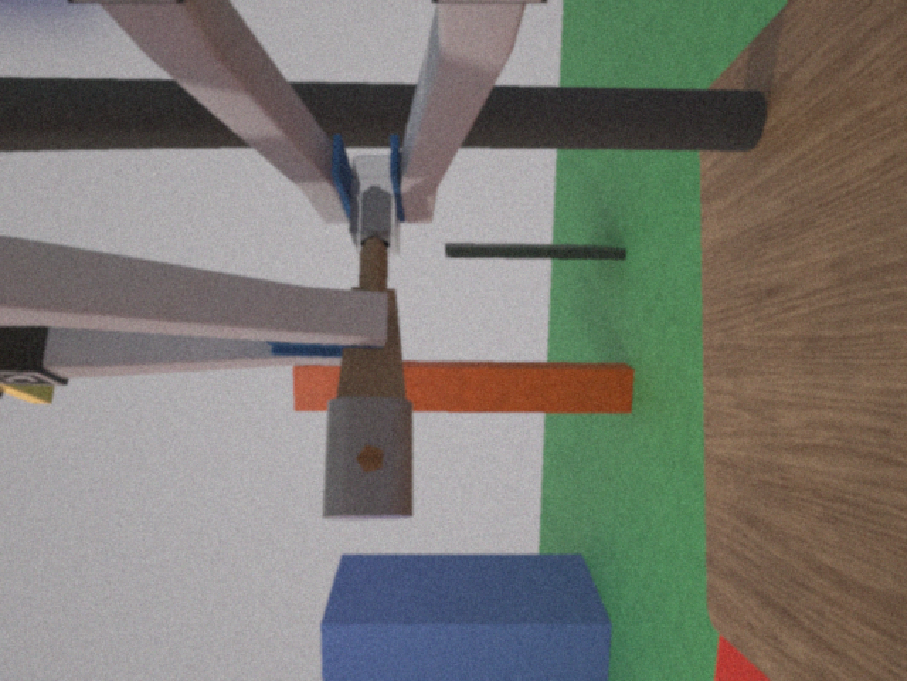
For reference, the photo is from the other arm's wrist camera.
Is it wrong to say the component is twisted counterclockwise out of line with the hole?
Yes

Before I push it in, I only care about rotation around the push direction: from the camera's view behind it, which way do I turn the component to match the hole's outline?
Counterclockwise

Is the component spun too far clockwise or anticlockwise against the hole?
clockwise

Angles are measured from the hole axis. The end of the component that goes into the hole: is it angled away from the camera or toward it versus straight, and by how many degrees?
Away from the camera, 4.4°

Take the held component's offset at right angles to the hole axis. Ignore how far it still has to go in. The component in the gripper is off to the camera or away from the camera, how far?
To the camera, 4.4 mm.
